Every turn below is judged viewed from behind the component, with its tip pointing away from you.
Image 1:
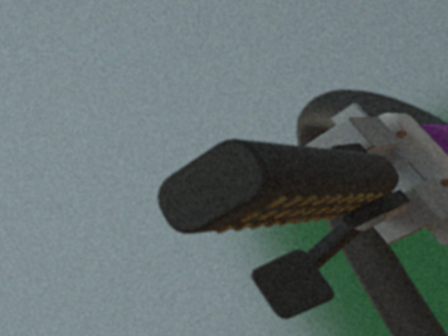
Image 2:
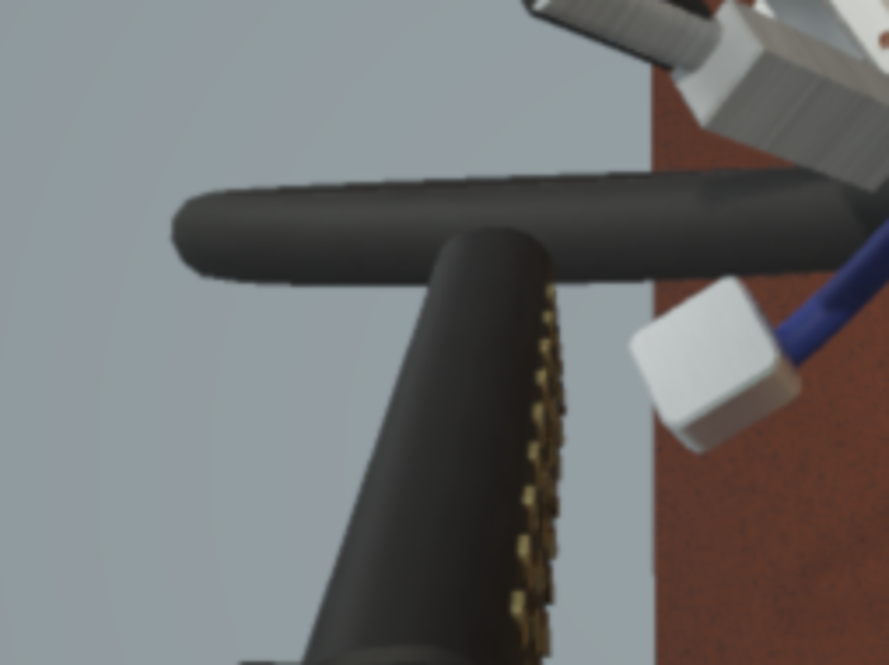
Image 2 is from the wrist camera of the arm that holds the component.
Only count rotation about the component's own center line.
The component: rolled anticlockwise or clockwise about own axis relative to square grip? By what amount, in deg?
3 deg anticlockwise
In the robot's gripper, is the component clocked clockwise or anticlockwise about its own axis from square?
anticlockwise
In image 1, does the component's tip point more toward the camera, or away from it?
toward
